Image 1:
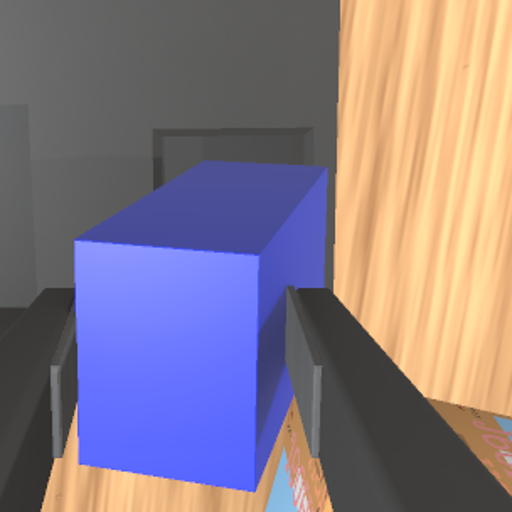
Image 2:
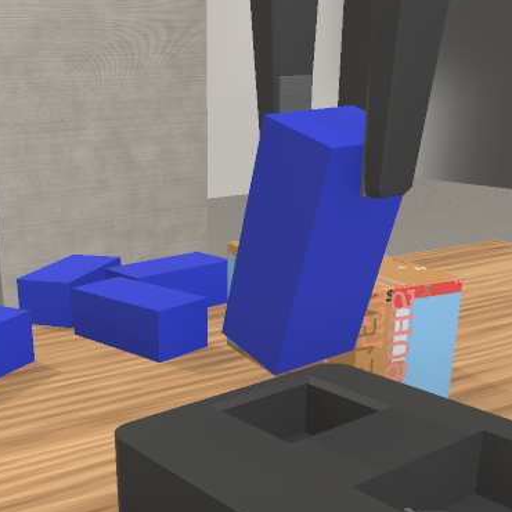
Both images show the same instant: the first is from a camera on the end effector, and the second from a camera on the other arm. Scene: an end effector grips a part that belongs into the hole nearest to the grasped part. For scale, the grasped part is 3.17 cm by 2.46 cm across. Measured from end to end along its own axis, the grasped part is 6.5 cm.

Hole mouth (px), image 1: (233, 222)
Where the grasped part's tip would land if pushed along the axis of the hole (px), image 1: (255, 216)
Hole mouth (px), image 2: (299, 405)
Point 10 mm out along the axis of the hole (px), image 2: (301, 375)
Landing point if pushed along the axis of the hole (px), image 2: (285, 402)
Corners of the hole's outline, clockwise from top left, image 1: (161, 138), (305, 136), (302, 303), (164, 304)
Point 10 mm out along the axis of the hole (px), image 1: (235, 234)
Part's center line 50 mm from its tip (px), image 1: (195, 326)
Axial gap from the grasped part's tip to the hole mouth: 20 mm
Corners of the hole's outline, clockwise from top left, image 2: (218, 405), (307, 377), (382, 405), (290, 439)
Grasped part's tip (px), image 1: (263, 241)
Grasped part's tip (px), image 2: (287, 341)
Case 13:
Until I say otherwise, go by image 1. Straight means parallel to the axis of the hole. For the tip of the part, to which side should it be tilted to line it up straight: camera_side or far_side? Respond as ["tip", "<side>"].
["tip", "camera_side"]
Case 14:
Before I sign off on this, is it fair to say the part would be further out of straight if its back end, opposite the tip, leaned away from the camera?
No
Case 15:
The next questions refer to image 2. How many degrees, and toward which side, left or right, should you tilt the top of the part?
11 degrees, left
